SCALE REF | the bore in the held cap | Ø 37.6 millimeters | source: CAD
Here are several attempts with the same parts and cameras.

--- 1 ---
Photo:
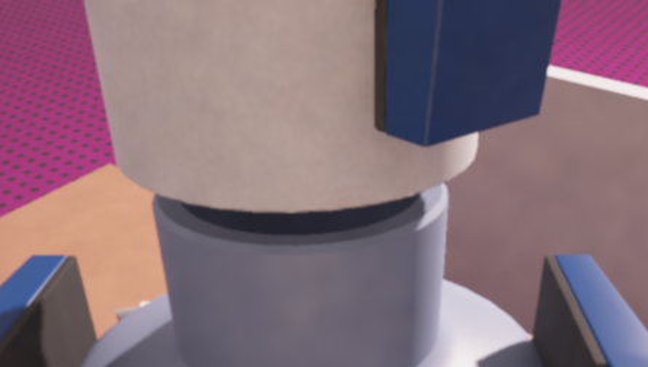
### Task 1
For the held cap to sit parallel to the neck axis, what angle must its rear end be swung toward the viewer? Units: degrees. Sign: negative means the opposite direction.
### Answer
0

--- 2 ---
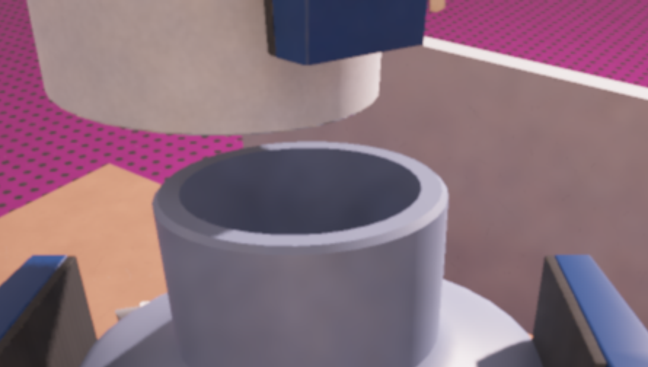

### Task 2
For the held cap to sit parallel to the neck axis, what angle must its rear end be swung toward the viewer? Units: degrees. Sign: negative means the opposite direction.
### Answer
-2

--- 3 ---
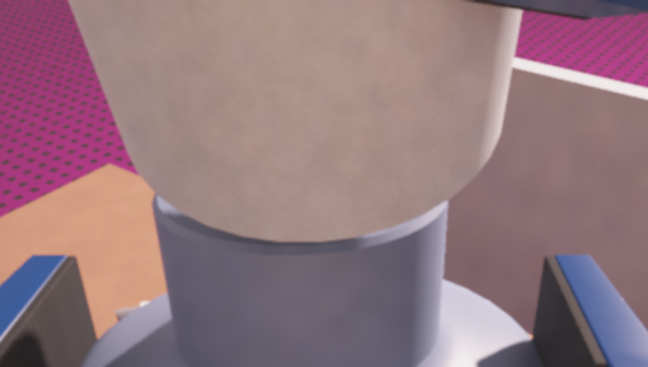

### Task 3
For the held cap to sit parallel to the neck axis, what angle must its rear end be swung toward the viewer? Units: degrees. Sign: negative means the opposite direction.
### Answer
-23

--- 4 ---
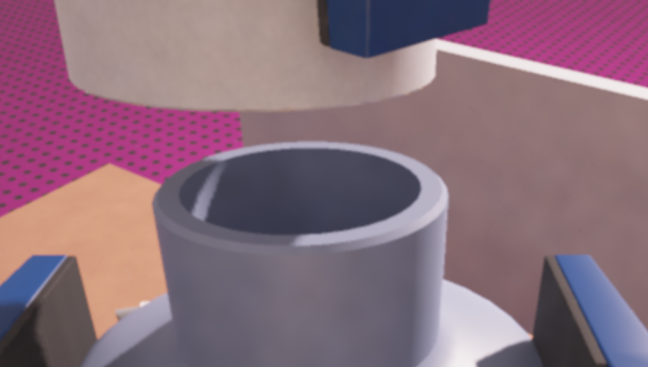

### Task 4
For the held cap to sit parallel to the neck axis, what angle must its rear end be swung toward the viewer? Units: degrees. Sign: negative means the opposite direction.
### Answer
2

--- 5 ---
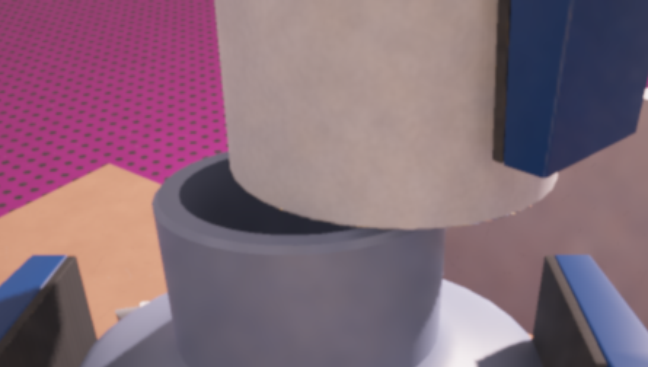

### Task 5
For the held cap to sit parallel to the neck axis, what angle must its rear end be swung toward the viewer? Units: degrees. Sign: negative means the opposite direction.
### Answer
-2

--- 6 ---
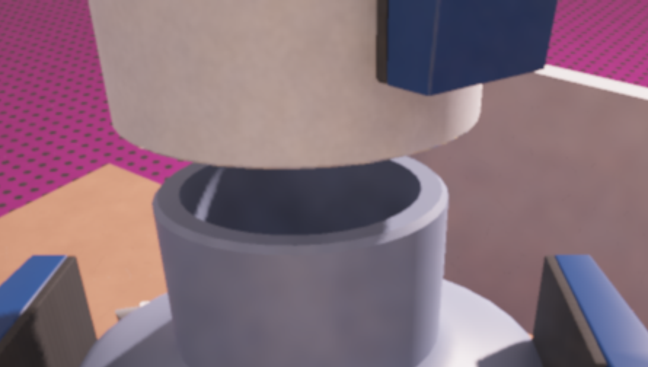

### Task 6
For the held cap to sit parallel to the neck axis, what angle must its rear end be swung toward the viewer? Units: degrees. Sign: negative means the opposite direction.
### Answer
0

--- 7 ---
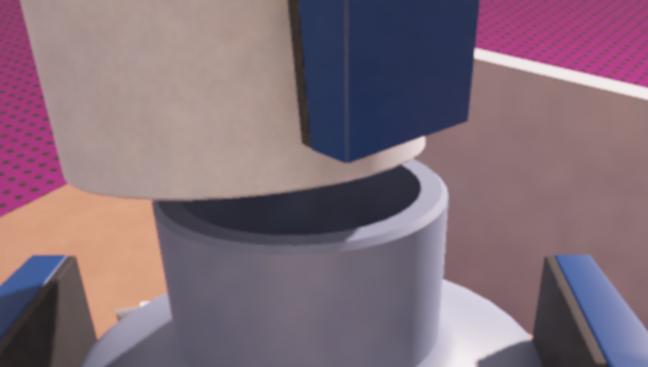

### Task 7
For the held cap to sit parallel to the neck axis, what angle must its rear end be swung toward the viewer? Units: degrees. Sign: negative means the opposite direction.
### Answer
8

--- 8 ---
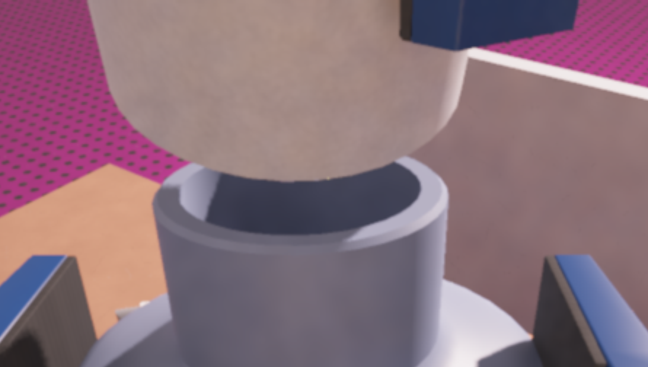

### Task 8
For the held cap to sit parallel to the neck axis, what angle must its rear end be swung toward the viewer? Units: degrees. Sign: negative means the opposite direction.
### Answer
-22
